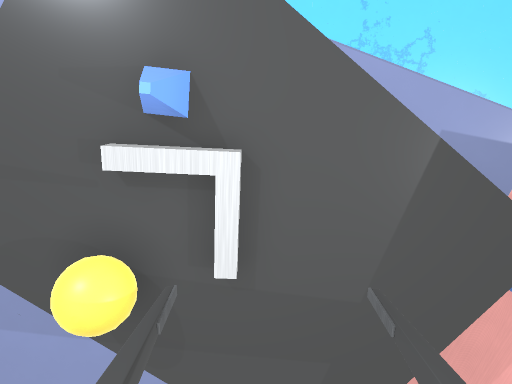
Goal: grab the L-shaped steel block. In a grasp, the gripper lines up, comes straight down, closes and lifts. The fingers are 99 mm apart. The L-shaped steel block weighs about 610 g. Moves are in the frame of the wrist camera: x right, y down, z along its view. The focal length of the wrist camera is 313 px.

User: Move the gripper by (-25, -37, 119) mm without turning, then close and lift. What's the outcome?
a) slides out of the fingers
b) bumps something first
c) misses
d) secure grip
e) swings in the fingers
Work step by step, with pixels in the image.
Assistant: Open fingertips: (182, 206) and (292, 208)
Their height above the table: 6 mm
Way in: clear.
The fingers overlap it by 12 mm from their tips.
Width at the pads: 20 mm
Once gripped, the pads press on it head-on.
Weight: about 610 g
Center of mass: (198, 190), 29 mm horizontally from the middle of where it's gripped
The pads can hold that.
Answer: d

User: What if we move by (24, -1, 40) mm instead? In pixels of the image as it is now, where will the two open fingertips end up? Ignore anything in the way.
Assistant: (229, 268) and (382, 270)

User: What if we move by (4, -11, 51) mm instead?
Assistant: (201, 249) and (346, 251)

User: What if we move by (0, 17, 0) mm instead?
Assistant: (177, 323) and (367, 325)

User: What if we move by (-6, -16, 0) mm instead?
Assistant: (164, 258) and (355, 260)
